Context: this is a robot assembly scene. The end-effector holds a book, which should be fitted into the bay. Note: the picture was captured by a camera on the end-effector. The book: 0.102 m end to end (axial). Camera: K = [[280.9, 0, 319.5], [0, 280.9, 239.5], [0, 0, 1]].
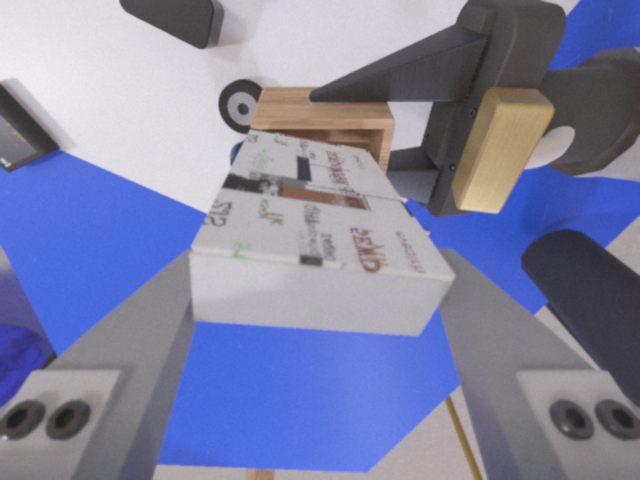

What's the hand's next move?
Tilt the book's tail end 4.1° left and 12.3° farther from the camera, pivoting on its tip. Roll it 12.3° counterclockwise, as seen from its tail end. Move the book 8.4 mm right. Then slide it straight in.
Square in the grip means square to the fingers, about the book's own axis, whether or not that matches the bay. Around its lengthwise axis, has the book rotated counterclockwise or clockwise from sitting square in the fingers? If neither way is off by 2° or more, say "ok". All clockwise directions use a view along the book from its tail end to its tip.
Clockwise
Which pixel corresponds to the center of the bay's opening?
(322, 152)
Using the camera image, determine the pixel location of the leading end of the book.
(307, 159)
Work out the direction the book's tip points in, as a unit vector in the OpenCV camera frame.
[-0.08, -0.57, 0.82]
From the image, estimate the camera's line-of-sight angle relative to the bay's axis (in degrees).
29.6°
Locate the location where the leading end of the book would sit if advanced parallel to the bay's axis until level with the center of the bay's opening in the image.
(307, 151)
